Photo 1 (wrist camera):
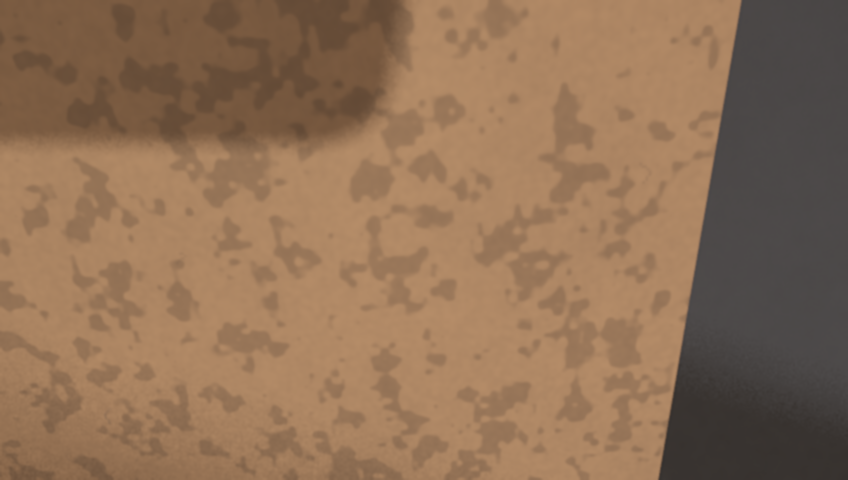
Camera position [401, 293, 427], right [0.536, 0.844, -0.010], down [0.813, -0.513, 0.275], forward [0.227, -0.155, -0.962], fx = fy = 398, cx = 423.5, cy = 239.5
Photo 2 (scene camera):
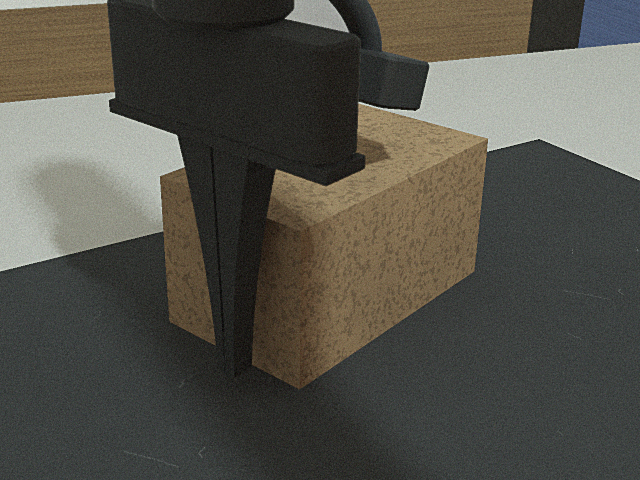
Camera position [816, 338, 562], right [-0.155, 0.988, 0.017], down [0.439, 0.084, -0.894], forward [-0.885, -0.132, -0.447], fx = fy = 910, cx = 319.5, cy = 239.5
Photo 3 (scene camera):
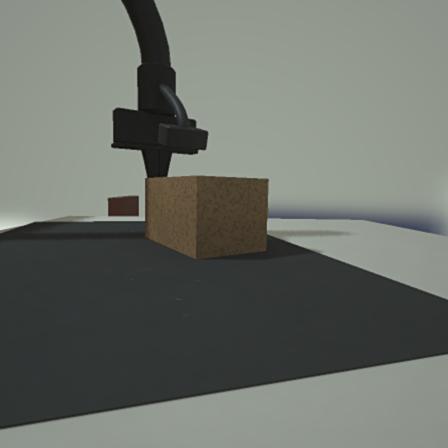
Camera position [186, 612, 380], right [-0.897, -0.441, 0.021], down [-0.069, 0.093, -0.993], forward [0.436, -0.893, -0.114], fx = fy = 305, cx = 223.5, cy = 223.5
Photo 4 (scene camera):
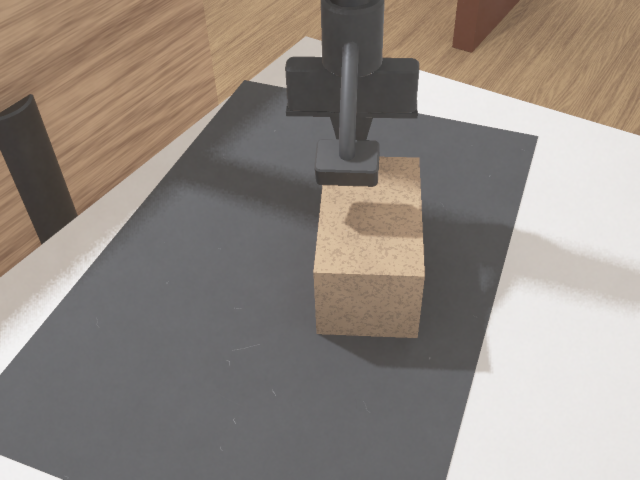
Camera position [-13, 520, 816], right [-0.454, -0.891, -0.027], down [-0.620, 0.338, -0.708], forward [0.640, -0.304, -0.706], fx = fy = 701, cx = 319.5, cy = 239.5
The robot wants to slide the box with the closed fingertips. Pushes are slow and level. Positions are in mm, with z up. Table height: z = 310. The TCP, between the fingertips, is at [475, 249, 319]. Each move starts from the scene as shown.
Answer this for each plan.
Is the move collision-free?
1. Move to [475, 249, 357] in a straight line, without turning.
Yes
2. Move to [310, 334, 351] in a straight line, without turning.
No
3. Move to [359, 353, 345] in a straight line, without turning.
No
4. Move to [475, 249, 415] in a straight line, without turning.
Yes
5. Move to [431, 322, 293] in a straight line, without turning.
No
